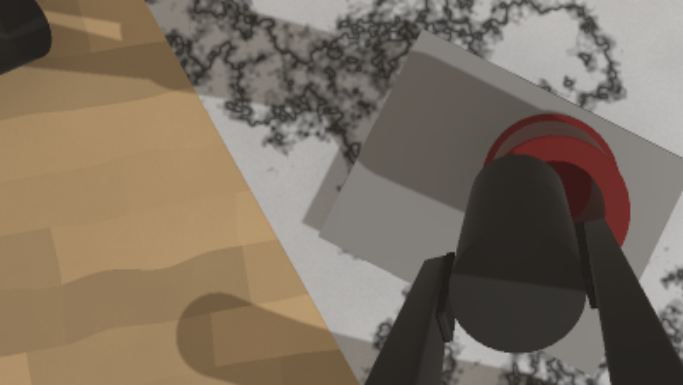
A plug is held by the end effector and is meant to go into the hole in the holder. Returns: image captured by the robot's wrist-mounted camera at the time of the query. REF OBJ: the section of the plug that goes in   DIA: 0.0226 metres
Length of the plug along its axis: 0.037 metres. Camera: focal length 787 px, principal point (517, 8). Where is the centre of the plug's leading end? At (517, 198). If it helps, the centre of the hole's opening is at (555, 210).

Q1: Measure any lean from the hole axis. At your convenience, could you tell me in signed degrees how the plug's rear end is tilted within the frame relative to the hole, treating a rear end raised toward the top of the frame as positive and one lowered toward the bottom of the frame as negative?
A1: -15°
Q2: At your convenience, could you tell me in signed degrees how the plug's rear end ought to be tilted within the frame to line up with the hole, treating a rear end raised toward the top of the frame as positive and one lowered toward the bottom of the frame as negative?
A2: +15°
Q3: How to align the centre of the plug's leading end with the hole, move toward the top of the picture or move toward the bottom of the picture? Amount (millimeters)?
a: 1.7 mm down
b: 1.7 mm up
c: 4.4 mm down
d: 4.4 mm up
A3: c
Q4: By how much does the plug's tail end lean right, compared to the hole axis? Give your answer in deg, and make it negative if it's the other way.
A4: 1
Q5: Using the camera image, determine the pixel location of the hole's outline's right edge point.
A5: (605, 210)
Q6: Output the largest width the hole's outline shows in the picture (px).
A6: 101
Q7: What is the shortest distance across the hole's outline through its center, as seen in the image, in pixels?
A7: 99
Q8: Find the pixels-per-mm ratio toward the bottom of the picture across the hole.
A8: 4.4
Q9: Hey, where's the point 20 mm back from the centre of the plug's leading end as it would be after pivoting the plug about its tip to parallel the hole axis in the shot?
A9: (516, 217)
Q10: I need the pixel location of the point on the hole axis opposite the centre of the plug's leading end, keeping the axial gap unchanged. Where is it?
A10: (556, 218)
